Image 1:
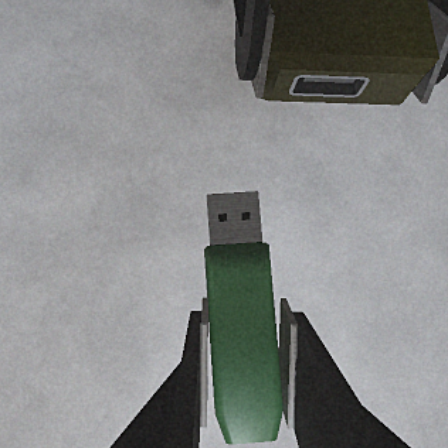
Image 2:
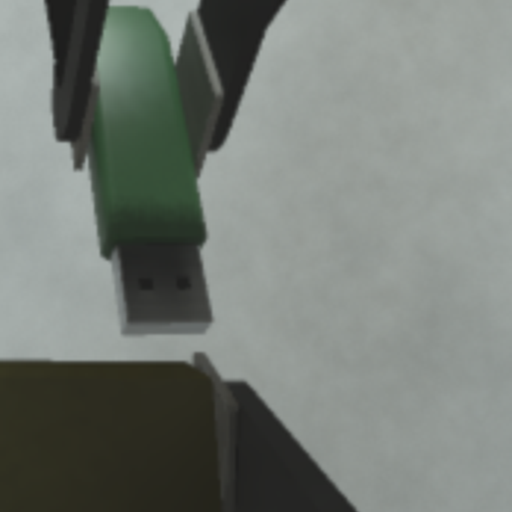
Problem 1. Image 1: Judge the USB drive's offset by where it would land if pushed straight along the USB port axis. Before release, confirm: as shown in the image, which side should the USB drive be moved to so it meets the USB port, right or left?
Right

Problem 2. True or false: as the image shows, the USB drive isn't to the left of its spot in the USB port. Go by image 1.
False

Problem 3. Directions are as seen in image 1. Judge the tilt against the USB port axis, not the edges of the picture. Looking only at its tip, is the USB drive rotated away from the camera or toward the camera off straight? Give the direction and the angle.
Toward the camera, 10.8°

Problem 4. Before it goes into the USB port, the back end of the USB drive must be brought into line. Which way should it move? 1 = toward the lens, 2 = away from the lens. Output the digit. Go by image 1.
1

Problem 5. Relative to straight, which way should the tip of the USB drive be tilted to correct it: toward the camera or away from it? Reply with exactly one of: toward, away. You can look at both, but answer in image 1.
away

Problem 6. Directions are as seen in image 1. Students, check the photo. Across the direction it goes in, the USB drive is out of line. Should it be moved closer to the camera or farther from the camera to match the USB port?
Closer

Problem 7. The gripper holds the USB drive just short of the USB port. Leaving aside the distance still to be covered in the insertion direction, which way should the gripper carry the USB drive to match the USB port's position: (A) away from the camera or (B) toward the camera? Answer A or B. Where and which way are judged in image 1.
B
